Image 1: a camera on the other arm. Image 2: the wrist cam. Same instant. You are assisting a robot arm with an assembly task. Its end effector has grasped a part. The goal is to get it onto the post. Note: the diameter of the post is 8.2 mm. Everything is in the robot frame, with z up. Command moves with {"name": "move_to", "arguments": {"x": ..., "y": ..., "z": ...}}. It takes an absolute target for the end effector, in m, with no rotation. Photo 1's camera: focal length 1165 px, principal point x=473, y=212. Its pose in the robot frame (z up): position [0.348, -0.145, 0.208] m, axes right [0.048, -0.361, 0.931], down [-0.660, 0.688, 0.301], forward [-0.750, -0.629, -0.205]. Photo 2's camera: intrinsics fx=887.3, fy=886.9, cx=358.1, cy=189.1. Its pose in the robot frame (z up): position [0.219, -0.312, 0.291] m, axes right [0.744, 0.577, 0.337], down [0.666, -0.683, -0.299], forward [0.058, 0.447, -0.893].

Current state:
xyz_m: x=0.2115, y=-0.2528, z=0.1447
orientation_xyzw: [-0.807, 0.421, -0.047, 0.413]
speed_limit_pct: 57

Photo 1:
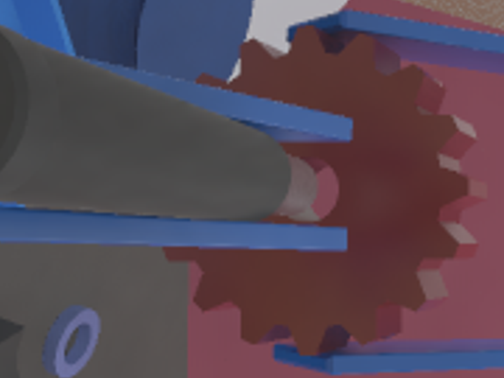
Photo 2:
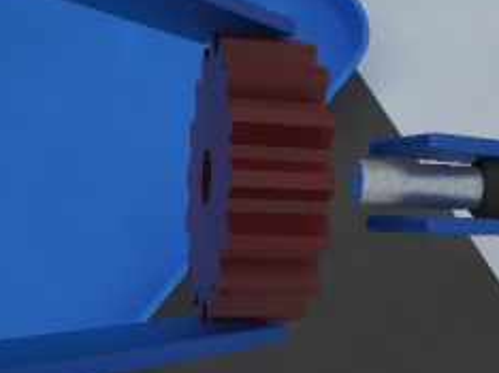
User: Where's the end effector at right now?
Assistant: x=0.2115, y=-0.2528, z=0.1447
